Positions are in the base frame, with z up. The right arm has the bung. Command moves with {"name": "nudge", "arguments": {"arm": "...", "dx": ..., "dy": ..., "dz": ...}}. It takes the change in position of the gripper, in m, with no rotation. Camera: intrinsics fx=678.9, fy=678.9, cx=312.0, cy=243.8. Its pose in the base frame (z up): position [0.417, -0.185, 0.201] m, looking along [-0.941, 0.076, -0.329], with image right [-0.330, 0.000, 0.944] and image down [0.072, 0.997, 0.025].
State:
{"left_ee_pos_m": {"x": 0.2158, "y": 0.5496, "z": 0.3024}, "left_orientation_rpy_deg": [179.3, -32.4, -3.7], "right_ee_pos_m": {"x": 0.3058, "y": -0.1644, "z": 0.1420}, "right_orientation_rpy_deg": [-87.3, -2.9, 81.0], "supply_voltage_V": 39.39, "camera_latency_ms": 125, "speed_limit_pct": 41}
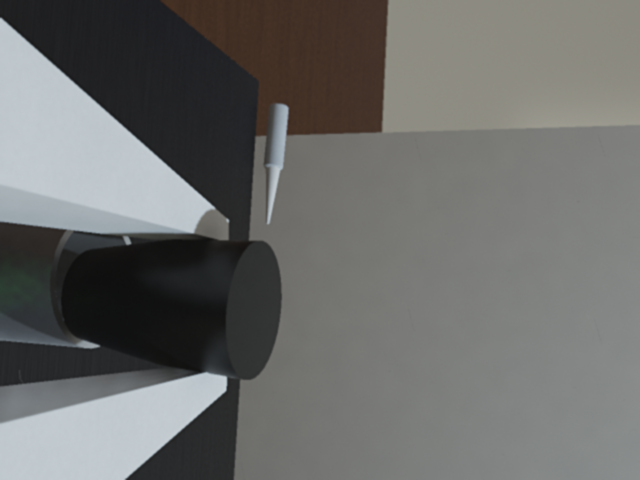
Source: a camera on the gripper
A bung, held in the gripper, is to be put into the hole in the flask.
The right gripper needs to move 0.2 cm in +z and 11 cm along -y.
{"name": "nudge", "arguments": {"arm": "right", "dx": 0.0000, "dy": -0.1100, "dz": 0.0020}}
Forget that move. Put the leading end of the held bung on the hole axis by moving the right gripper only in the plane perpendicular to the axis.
{"name": "nudge", "arguments": {"arm": "right", "dx": -0.0022, "dy": -0.0024, "dz": 0.0000}}
